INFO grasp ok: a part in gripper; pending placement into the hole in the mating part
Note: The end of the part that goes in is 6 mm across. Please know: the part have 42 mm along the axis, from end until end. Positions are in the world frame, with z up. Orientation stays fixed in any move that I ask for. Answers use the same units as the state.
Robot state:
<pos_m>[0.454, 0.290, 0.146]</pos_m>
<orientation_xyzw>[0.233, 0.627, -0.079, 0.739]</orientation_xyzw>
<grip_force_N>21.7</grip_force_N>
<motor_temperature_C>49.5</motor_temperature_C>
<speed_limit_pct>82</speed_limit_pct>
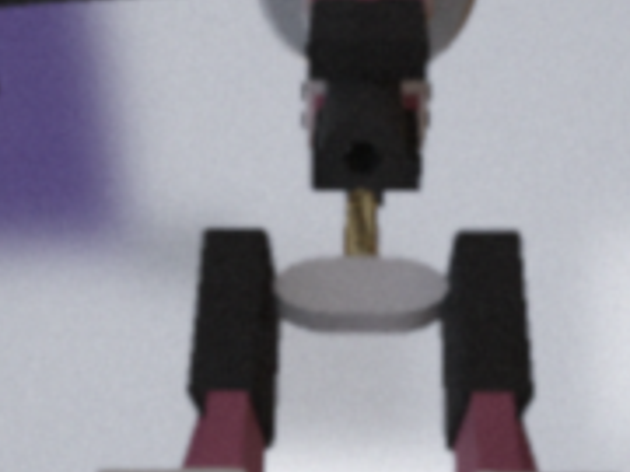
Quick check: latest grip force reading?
21.7 N

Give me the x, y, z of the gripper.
[0.454, 0.290, 0.146]
